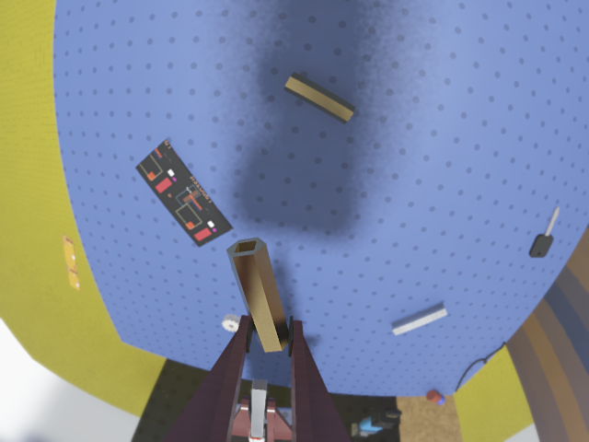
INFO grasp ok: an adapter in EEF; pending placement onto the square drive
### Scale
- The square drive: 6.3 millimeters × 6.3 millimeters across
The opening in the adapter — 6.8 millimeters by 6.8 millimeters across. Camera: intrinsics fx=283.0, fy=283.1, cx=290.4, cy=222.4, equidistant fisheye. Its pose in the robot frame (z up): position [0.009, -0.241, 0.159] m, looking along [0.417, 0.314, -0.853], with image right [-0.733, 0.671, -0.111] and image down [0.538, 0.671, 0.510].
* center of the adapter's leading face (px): (274, 341)
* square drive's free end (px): (259, 384)
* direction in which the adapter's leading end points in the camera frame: [0.18, 0.90, 0.39]
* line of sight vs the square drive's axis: 34°
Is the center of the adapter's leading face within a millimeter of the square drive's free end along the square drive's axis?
no
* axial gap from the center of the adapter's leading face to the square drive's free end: 21 mm
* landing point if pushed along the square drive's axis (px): (271, 370)
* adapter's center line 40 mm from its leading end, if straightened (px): (283, 258)
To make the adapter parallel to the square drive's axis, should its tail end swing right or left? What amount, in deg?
right, 16°
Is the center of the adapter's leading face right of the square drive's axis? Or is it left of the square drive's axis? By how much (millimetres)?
right, 5 mm
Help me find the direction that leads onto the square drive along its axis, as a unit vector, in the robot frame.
[0.73, 0.67, 0.14]
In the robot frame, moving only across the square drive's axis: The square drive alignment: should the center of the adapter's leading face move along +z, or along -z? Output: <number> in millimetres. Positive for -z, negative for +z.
-9
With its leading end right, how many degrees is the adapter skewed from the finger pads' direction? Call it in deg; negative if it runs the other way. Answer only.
16
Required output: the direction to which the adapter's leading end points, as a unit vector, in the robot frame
[0.52, 0.85, 0.11]
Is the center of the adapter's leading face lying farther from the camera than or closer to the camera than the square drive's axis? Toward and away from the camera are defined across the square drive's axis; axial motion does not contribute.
farther
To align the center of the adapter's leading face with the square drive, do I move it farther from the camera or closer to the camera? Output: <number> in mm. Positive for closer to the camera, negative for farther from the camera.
9
